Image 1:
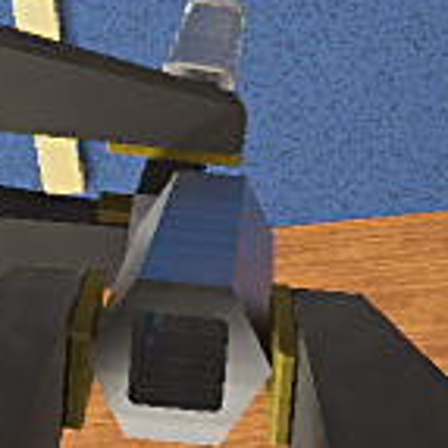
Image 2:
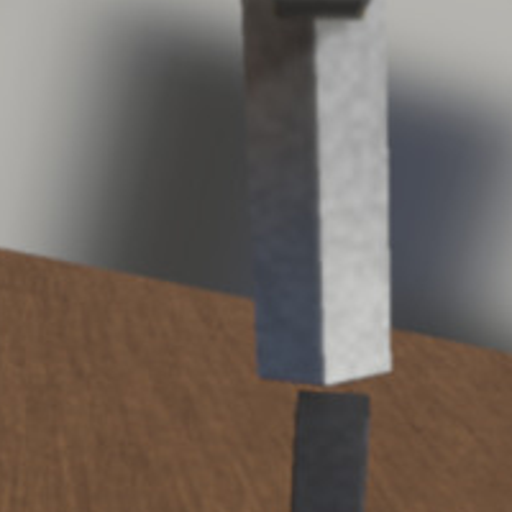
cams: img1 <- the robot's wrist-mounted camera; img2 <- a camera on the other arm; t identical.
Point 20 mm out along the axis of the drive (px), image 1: (143, 297)
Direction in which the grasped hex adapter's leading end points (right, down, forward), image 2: [0.02, 0.96, 0.26]
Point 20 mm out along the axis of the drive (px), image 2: (346, 170)
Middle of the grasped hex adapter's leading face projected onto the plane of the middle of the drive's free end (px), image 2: (321, 386)
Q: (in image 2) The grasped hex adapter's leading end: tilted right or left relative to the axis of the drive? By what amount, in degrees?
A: Right, 4 deg
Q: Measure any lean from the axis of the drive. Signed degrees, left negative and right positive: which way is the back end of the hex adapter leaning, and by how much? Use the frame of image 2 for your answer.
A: -4°
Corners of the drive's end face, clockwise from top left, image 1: (134, 193), (197, 202), (188, 263), (125, 253)
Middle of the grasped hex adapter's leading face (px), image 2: (322, 365)
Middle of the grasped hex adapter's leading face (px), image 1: (207, 230)
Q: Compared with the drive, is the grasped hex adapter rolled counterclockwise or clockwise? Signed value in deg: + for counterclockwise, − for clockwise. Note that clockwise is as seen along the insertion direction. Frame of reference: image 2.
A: 4
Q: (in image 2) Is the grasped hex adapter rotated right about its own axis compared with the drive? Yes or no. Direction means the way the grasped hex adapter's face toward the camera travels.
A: Yes
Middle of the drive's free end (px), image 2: (333, 403)
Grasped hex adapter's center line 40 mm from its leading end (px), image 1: (179, 355)
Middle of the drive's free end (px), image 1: (161, 228)
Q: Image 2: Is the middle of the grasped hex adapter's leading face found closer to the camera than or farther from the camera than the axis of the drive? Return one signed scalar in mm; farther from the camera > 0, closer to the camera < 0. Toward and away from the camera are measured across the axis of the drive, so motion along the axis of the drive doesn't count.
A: 5
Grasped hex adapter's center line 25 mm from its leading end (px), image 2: (314, 79)
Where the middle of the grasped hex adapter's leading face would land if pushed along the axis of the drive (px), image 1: (208, 223)
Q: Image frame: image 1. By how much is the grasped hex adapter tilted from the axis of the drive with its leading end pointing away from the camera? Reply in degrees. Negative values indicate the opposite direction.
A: 4
